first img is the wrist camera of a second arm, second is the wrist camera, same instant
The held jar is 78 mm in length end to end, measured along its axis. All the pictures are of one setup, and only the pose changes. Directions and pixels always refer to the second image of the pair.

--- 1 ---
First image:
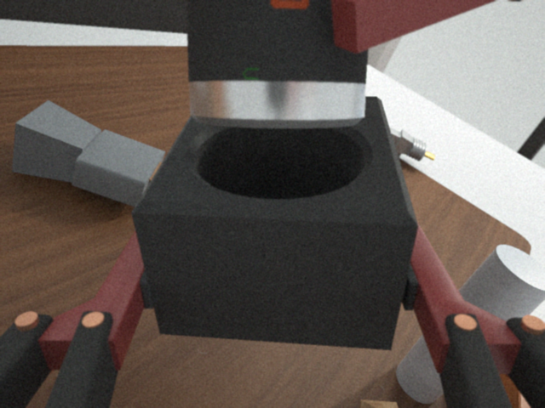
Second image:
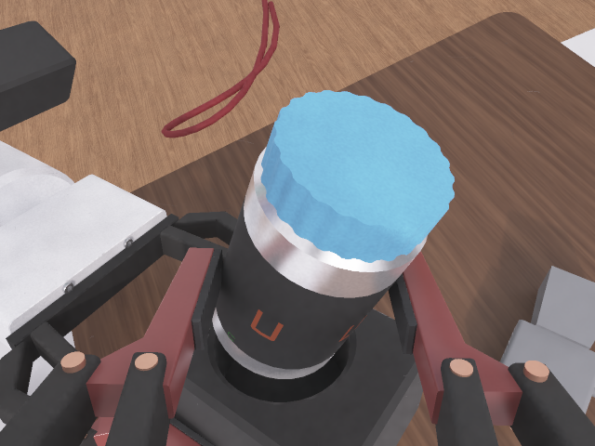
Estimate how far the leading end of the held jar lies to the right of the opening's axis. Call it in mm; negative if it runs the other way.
-2

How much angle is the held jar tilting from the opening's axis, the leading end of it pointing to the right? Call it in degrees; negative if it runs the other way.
-16

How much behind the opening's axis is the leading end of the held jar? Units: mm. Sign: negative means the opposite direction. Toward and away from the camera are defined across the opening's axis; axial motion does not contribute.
2

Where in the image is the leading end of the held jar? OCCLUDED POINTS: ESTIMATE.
(276, 316)

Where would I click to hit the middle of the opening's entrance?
(282, 336)

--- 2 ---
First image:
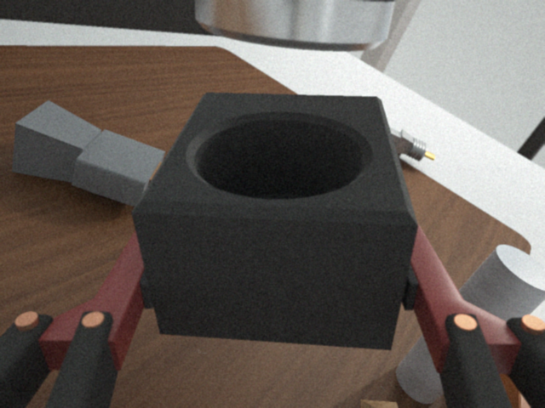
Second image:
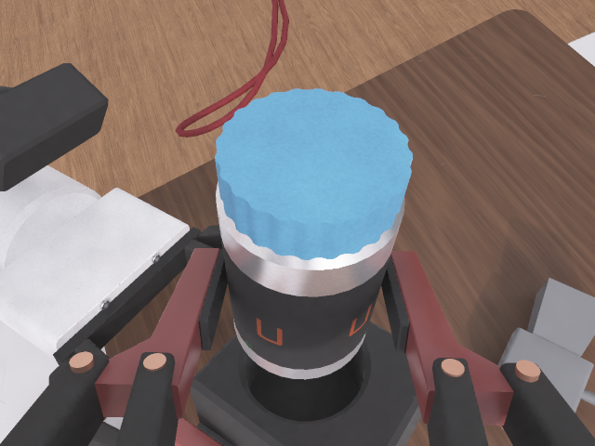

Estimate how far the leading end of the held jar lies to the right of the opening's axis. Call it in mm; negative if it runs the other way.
-2

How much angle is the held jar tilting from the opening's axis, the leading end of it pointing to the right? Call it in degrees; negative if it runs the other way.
-2

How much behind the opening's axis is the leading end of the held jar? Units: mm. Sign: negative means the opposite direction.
-2

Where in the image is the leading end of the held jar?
(300, 316)

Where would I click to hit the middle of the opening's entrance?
(304, 359)

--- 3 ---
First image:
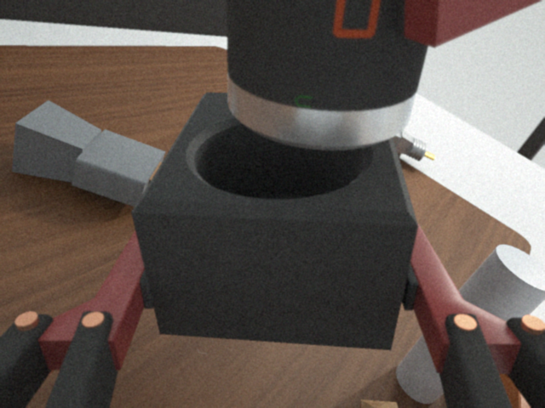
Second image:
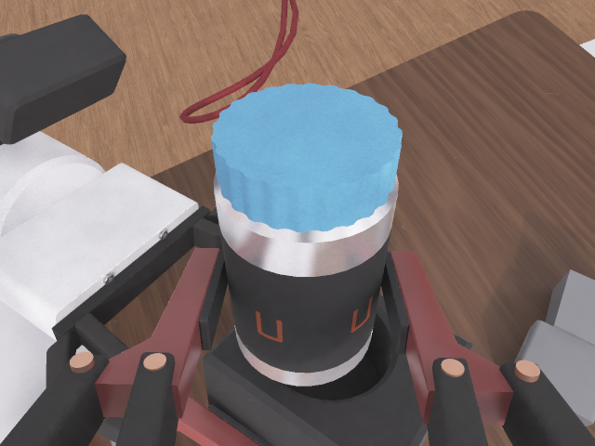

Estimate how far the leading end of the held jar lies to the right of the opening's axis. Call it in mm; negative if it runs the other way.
-9

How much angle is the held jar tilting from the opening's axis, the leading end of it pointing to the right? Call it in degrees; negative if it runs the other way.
2

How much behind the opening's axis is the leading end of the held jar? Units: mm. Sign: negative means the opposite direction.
-7

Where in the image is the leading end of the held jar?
(303, 326)

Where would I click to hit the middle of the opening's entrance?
(327, 336)

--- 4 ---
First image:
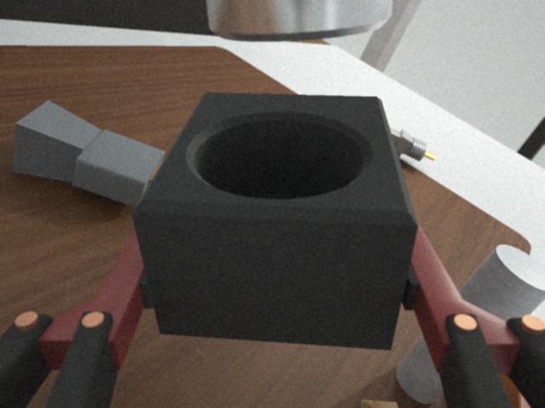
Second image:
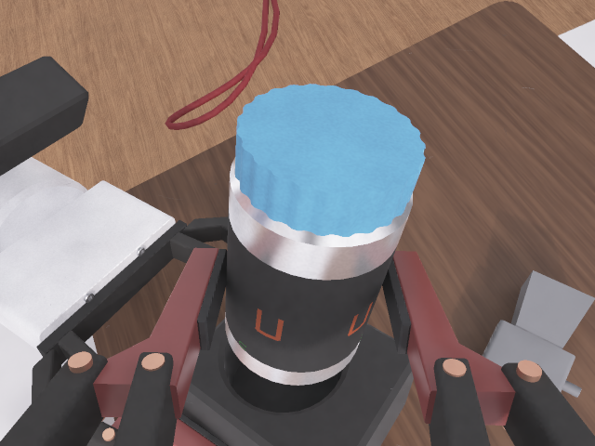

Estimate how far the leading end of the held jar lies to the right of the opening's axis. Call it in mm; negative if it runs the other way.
3

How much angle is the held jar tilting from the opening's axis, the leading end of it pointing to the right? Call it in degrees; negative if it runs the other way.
-7

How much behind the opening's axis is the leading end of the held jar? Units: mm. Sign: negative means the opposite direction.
-9

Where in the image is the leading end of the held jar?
(292, 325)

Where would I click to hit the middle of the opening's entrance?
(284, 351)

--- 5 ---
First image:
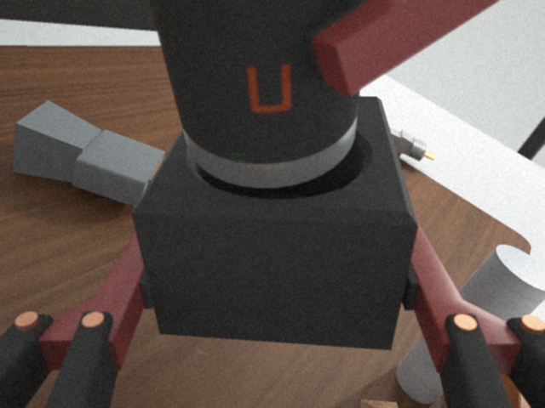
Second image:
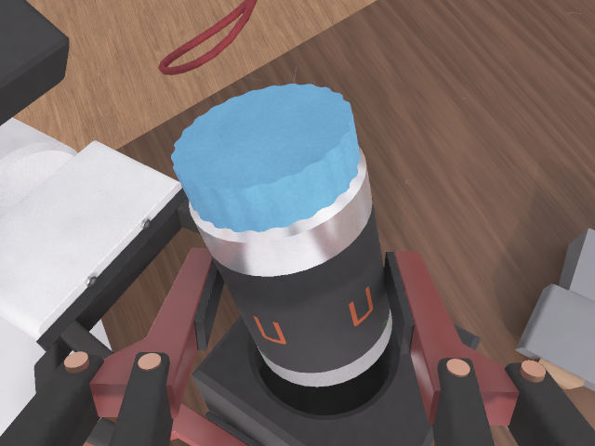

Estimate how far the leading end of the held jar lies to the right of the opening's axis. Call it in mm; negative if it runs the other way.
0

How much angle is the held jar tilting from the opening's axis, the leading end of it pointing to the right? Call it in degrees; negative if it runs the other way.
13

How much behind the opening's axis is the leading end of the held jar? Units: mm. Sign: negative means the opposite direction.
3

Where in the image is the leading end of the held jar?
(324, 327)

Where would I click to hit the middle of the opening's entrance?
(323, 341)
